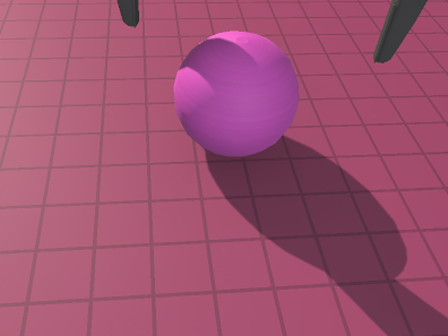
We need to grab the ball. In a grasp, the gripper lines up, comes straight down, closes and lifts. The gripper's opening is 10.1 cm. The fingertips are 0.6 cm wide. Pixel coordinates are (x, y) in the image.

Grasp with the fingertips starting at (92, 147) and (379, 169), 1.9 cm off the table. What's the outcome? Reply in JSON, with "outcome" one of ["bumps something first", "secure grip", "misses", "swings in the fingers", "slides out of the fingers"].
{"outcome": "misses"}
